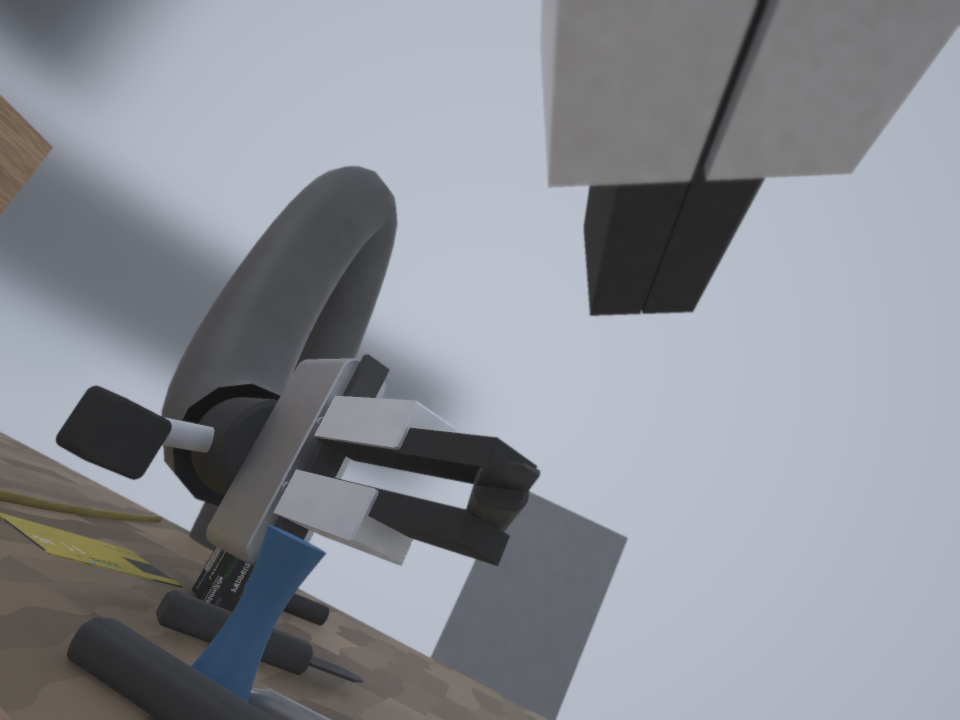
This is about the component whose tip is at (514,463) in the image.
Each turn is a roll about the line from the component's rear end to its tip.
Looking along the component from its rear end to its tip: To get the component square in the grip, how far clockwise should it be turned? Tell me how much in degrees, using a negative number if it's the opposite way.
-16.7

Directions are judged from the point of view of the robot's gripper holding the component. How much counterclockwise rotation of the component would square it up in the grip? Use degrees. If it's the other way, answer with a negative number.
16.7

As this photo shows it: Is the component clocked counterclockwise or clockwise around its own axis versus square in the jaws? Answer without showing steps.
Counterclockwise

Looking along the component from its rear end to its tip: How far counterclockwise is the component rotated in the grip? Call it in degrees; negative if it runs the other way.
-16.7
